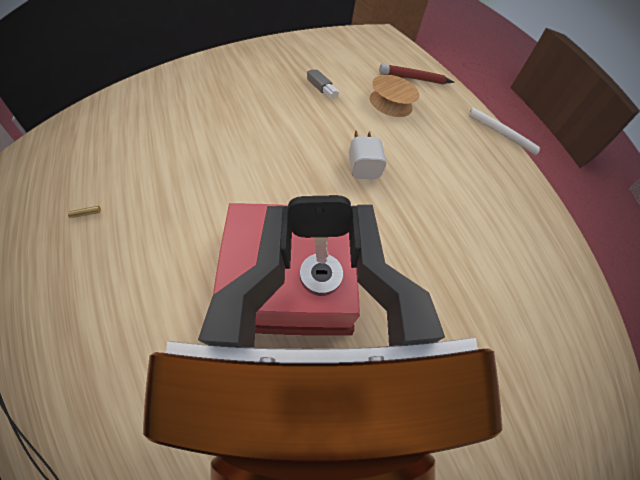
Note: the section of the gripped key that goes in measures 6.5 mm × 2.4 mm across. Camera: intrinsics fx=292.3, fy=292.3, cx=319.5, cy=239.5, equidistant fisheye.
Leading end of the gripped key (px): [322, 261]
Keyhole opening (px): [321, 272]
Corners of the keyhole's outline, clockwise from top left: [315, 270], [327, 270], [327, 274], [315, 274]
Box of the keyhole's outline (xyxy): [315, 270, 327, 274]
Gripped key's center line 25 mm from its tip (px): [321, 237]
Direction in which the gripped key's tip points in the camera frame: [0.04, 0.51, 0.86]
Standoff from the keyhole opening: 15 mm
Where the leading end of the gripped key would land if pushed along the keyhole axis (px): [320, 273]
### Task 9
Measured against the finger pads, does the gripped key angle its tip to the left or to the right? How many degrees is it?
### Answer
2° right
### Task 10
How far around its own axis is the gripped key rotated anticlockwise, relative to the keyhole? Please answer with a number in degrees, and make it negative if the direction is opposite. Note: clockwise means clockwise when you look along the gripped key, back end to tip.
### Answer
0
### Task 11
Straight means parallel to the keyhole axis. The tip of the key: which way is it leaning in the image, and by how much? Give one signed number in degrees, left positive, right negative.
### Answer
-7°
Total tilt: 7°
